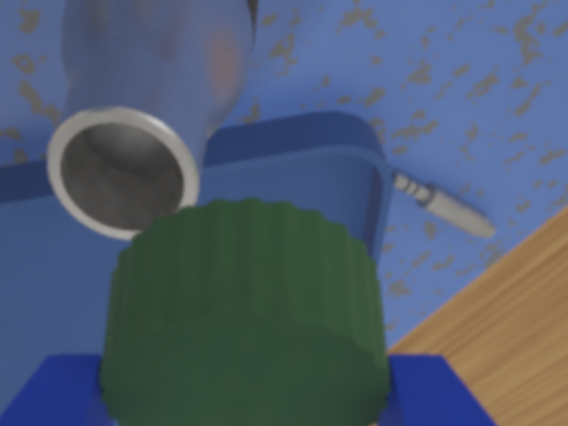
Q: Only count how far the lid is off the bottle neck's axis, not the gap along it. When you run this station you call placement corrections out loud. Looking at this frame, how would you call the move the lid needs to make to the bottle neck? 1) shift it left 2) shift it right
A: 1
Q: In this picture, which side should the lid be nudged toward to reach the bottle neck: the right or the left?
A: It should be nudged toward the left.
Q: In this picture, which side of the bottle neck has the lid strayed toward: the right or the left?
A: It has strayed toward the right.
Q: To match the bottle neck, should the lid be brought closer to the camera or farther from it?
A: Farther
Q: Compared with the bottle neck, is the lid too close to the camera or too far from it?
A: Too close
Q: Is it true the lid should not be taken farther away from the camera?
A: No
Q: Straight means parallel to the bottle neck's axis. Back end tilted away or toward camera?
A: away
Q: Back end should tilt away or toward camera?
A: toward
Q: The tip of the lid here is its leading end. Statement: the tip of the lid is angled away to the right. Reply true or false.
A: false
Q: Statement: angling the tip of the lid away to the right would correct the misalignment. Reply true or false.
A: true
